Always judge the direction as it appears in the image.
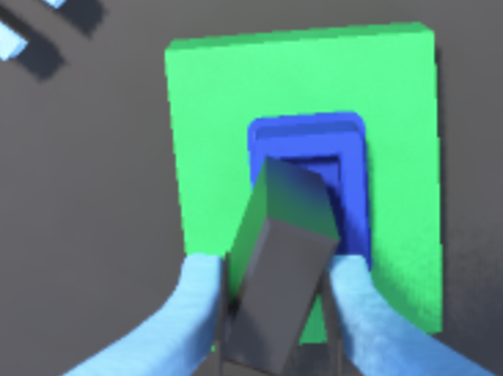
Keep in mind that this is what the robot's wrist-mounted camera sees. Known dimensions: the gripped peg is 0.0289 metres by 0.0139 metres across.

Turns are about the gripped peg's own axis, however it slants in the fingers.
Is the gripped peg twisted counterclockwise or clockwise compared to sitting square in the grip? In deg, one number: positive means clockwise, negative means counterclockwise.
+20

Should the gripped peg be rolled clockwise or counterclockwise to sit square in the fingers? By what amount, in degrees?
counterclockwise, 20 degrees
